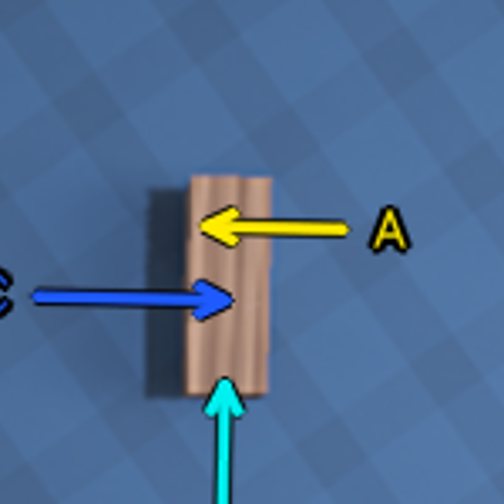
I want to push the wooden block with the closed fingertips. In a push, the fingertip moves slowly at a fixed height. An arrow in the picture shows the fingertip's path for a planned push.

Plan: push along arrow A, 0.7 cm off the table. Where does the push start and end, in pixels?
From (342, 229) to (206, 226)

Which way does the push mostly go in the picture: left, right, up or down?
left

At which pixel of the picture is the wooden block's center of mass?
(225, 290)

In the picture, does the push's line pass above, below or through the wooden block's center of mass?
Above it

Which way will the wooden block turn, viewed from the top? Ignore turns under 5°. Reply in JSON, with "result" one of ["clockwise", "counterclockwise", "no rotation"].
{"result": "counterclockwise"}
